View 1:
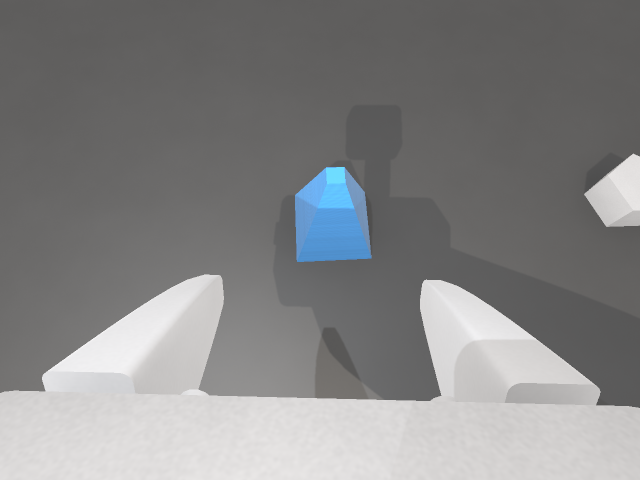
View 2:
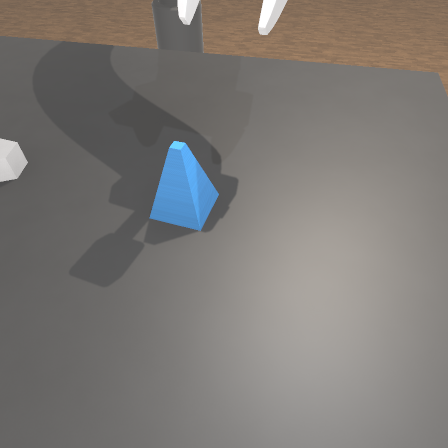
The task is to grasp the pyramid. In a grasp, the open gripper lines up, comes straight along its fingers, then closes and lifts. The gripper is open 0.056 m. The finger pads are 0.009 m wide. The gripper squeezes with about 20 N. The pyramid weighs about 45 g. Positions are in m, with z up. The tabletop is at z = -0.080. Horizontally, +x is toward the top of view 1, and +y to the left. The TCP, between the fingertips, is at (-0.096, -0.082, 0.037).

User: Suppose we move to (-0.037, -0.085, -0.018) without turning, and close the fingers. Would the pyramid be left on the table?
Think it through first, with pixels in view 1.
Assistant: Open fingertips: (266, 193) and (387, 196)
Their height above the table: 0.062 m
Way in: clear.
Between the pads: nothing. They close 0.007 m short of it.
Answer: Yes

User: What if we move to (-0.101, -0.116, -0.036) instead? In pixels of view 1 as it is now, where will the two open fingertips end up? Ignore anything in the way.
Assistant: (335, 341) and (460, 344)

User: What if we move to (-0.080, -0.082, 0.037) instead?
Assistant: (227, 235) and (415, 239)

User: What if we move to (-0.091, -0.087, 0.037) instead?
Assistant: (243, 270) and (437, 274)

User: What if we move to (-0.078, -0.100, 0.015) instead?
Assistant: (293, 255) and (453, 259)
